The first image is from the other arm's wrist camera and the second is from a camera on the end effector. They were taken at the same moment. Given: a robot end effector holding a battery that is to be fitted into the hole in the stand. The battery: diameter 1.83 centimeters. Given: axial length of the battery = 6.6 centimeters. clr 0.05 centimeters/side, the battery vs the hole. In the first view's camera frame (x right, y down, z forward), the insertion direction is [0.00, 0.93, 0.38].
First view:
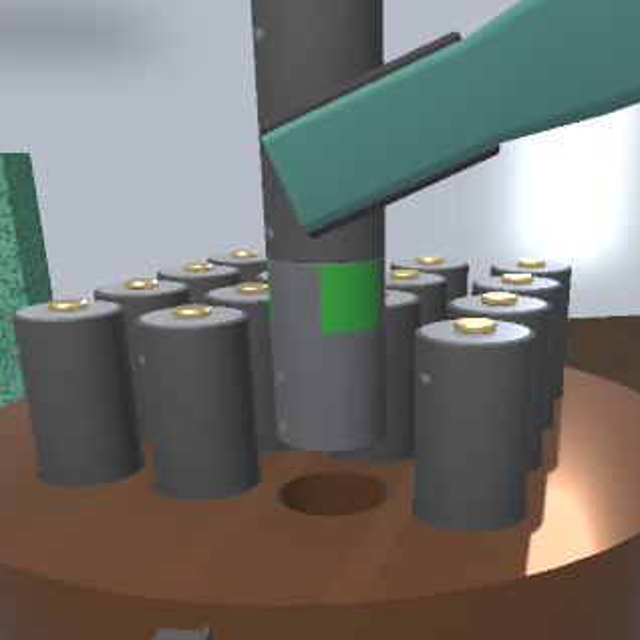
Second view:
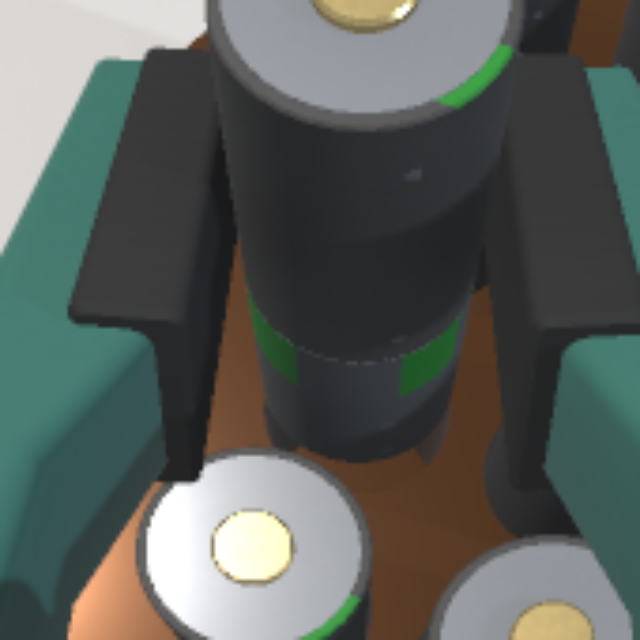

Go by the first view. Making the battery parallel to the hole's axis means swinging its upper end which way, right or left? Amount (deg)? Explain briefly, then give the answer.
Leading end at [332, 434]
50 mm back along its center line: [321, 107]
If it were straight, that would be at [320, 107]
The difference has a component of 0.4 px right
At about 6.95 px/mm, that's 0.4 / 6.95 = 0.1 mm
Its upper end leans asin(0.1 / 50) = 0° that way
Answer: 0 degrees
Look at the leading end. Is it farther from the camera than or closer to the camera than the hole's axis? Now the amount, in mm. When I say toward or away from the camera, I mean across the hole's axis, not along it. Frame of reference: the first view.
0.0 mm
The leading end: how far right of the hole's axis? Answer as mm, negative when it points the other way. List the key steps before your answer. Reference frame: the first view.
Leading end at [332, 434], hole at [333, 492]
Gap along the axis ≈ 10.5 mm
Pushed straight in, it lands at [334, 492]
Its miss has a component of 0.8 px right
Scale that way ≈ 5.83 px/mm
Offset = 0.8 / 5.83 = 0.1 mm
Answer: 0.1
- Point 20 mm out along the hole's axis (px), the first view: [329, 379]
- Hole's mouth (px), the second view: [357, 409]
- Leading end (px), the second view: [358, 378]
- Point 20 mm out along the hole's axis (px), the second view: [359, 343]
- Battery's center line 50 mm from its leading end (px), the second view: [362, 125]
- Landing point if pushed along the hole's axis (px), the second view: [357, 410]
